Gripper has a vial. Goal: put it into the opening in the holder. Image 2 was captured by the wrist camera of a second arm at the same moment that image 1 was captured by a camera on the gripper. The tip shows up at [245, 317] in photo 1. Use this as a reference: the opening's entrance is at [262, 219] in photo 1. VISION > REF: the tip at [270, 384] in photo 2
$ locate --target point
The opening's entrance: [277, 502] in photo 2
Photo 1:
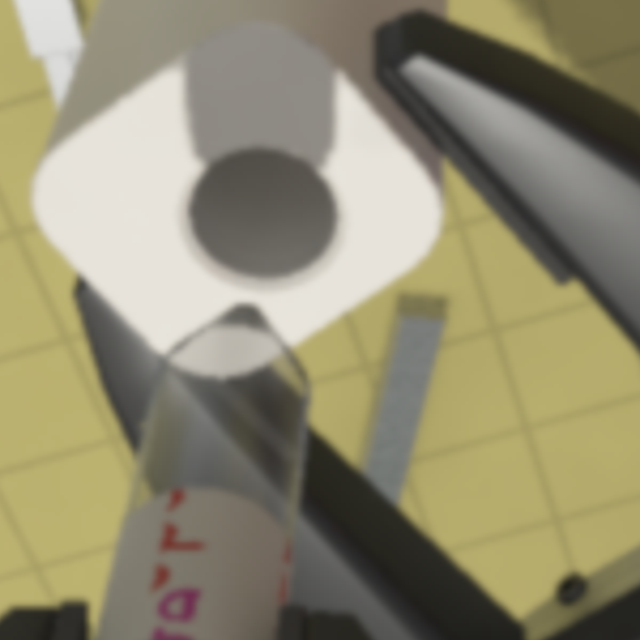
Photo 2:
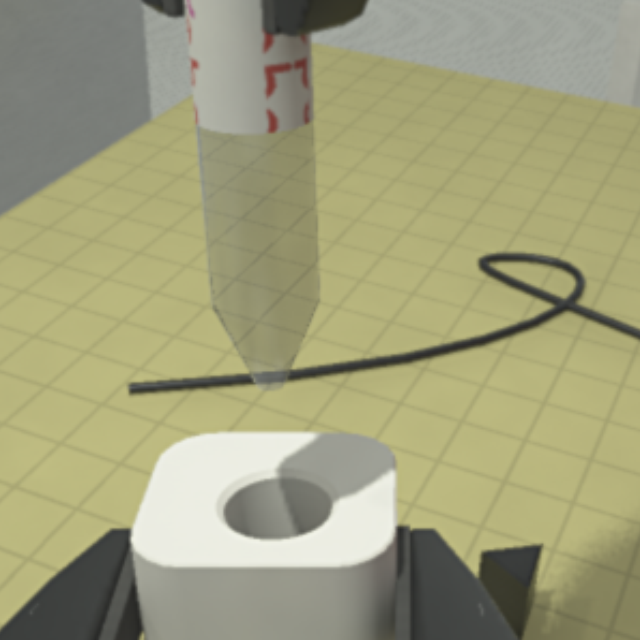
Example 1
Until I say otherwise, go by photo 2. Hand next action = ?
It's lined up and straight, so slide it straight in.

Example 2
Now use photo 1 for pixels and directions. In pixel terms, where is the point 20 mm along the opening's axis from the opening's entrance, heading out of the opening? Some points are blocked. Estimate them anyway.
[245, 317]

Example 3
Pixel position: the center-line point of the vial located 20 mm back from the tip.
[225, 433]

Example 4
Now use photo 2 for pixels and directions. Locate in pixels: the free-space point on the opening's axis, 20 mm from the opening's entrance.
[270, 384]

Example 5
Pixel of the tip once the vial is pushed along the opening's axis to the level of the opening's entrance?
[277, 502]

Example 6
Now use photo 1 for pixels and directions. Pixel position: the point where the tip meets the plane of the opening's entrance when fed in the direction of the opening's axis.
[262, 219]
